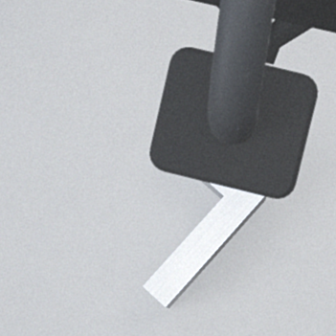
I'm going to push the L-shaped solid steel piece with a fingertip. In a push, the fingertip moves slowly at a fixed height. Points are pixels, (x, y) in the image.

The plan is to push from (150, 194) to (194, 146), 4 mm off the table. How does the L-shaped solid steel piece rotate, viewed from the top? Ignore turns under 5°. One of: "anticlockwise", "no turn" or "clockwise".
clockwise
